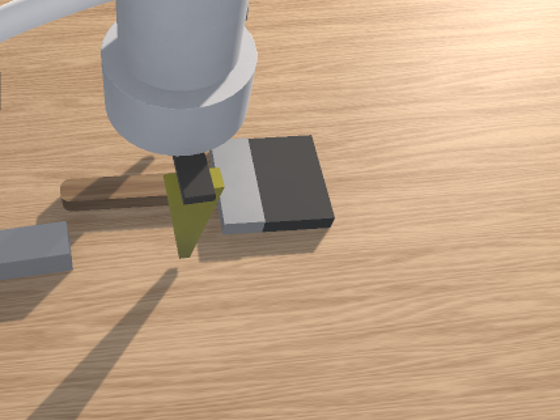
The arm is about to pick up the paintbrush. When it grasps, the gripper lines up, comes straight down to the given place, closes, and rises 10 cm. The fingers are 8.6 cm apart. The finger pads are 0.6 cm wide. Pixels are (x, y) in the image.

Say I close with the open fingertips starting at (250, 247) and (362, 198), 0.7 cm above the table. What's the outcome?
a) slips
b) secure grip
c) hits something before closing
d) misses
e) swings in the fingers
a
